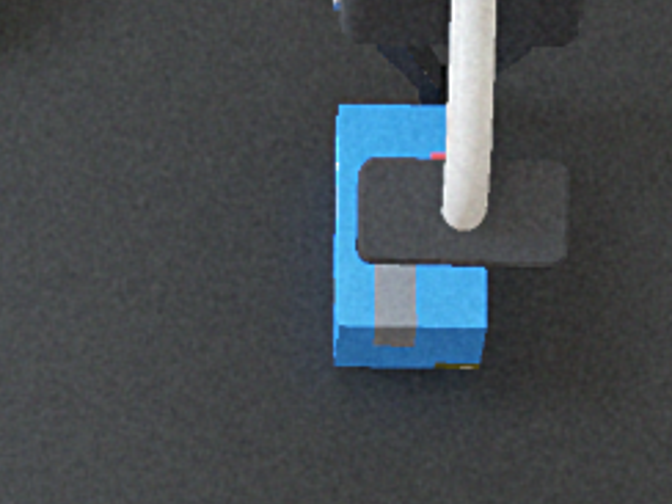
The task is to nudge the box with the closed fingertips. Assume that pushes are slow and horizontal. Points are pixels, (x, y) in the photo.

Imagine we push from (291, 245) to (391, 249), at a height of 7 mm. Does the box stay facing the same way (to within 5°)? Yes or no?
Yes
